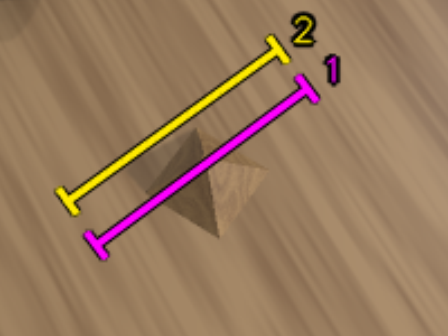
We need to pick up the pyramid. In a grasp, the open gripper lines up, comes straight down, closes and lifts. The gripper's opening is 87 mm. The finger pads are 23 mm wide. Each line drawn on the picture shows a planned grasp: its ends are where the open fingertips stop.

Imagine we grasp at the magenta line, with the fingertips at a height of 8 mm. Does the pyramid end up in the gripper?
No.
